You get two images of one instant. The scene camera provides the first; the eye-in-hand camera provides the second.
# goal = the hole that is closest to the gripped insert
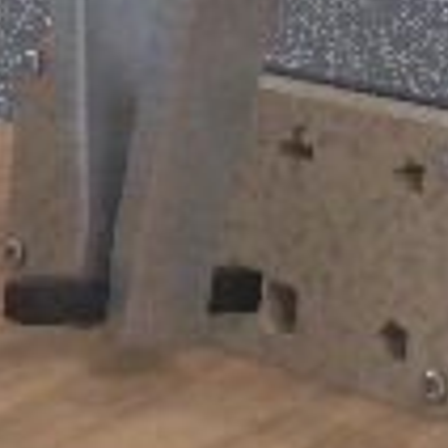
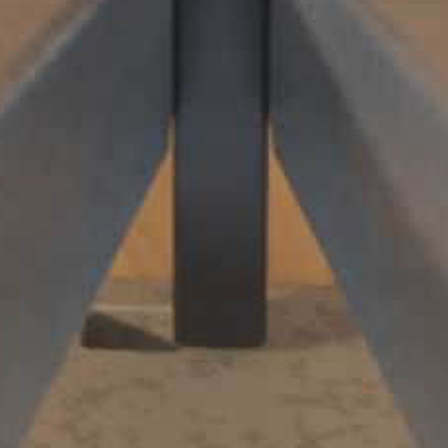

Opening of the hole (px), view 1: (278, 307)
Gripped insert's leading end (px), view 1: (249, 287)
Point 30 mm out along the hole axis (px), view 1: (165, 314)
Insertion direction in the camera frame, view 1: [0.83, -0.02, 0.55]
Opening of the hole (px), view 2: (134, 328)
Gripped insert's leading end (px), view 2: (219, 330)
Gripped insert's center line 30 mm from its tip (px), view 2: (221, 18)
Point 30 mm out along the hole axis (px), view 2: (141, 21)
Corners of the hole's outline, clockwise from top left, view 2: (87, 305), (186, 309), (184, 351), (80, 347)
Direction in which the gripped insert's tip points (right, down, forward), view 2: [0.00, 0.97, 0.25]
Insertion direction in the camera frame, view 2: [-0.03, 0.97, 0.25]
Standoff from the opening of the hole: 1.1 mm
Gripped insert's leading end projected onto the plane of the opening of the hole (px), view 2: (219, 342)
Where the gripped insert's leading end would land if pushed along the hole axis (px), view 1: (253, 287)

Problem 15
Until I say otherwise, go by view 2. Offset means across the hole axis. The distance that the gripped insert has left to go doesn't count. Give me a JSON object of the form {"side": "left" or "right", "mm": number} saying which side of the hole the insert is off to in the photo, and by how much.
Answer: {"side": "right", "mm": 8.0}

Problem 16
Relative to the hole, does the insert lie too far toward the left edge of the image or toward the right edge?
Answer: It lies too far toward the right edge.

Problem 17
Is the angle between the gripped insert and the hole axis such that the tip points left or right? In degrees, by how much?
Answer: Right, 1.5°

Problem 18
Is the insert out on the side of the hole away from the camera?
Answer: No

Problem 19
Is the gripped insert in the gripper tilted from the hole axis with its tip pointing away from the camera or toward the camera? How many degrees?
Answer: 0.0°
